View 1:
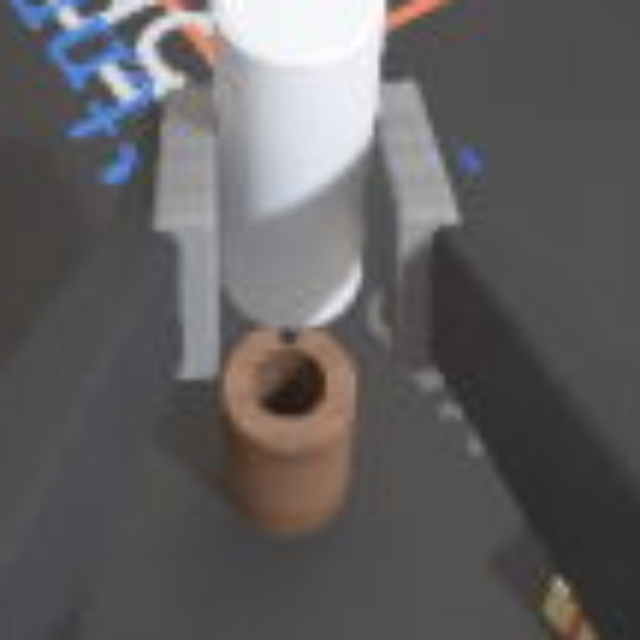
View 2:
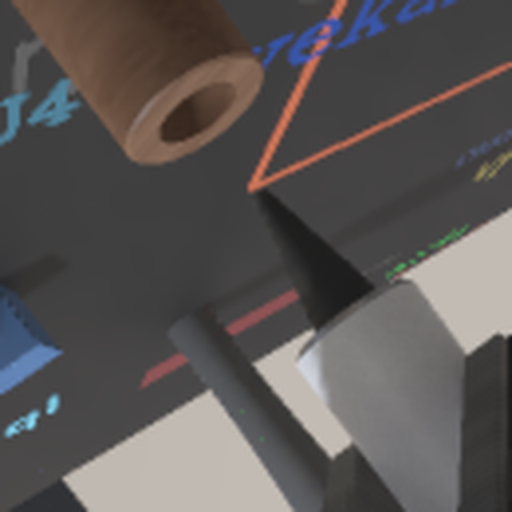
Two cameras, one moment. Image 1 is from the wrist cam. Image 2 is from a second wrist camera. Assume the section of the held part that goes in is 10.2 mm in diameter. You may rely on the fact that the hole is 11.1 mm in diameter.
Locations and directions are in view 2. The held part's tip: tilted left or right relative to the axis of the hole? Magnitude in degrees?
0°
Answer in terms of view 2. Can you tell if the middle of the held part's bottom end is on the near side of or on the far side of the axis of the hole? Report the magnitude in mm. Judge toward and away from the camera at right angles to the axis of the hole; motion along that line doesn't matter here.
far side, 0.1 mm
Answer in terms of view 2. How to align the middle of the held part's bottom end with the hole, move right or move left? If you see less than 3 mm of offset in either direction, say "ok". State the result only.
ok
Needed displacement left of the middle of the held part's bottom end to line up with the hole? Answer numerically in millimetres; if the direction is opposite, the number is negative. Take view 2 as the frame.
0.3
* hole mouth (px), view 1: (289, 383)
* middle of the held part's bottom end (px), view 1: (288, 341)
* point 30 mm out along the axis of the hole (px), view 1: (292, 272)
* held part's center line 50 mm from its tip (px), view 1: (294, 121)
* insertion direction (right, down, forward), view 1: [-0.02, 0.70, 0.71]
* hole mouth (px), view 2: (198, 113)
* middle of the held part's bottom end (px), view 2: (260, 193)
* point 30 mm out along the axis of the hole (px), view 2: (349, 318)
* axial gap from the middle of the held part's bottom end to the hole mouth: 11.7 mm
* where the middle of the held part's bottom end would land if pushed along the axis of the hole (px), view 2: (200, 112)
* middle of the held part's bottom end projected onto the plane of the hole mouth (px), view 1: (287, 381)
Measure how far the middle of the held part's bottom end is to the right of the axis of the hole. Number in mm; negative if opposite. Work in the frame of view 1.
-0.2
